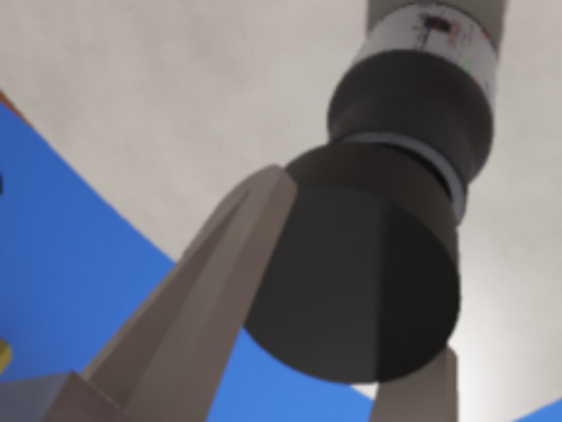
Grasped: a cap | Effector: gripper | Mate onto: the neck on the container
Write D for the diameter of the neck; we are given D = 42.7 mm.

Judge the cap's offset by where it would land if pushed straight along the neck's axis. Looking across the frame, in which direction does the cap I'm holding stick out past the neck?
To the left.

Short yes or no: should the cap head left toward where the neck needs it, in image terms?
No

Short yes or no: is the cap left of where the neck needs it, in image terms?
Yes

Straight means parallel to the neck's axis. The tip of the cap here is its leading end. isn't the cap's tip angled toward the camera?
no
